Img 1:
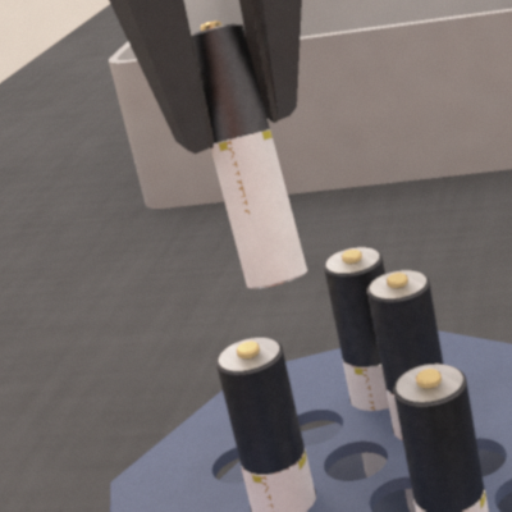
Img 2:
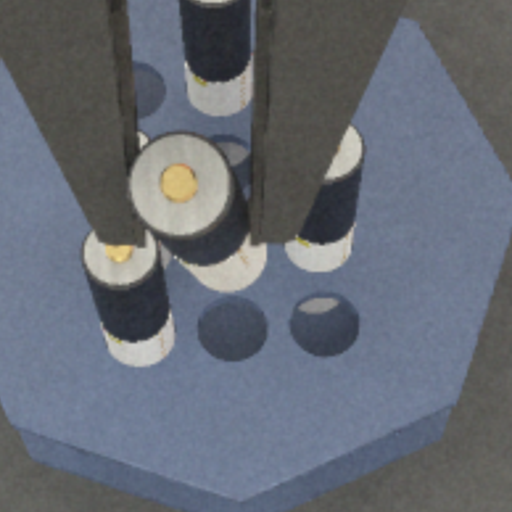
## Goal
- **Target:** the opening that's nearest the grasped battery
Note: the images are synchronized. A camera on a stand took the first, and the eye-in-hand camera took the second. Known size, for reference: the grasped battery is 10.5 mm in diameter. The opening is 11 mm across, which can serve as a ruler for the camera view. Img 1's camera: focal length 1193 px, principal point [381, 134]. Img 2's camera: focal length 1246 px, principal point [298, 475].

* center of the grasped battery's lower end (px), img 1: [277, 280]
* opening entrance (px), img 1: [313, 427]
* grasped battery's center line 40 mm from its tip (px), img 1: [218, 53]
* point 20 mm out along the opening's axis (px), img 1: [291, 329]
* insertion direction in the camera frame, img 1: [0.17, 0.93, 0.34]
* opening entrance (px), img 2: [232, 328]
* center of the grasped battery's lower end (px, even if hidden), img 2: [227, 252]
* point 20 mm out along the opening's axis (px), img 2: [229, 271]
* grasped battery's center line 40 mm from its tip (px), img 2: [185, 192]
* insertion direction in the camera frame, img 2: [-0.03, 0.28, 0.96]
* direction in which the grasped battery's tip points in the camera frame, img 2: [0.05, -0.03, 1.00]
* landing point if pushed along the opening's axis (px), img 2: [232, 337]
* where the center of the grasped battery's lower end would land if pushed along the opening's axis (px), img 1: [309, 423]
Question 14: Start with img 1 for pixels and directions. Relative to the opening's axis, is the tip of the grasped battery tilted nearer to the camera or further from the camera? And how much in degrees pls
nearer, 19 degrees
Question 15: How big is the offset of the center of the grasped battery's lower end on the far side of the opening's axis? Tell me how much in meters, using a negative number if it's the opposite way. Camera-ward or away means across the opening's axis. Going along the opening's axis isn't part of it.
0.001
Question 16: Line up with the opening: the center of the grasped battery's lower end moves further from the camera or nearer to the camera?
nearer
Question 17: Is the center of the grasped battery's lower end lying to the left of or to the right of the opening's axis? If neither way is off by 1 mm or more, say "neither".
neither
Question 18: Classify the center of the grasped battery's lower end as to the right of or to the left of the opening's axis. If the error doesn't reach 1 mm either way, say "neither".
neither
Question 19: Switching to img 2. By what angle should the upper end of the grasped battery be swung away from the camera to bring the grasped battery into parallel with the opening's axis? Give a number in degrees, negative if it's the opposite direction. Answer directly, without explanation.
18
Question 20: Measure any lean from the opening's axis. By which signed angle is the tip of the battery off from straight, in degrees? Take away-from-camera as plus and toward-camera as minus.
+18°
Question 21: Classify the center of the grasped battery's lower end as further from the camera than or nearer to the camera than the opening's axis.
nearer
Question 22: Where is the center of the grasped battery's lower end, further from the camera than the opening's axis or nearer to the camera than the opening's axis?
nearer
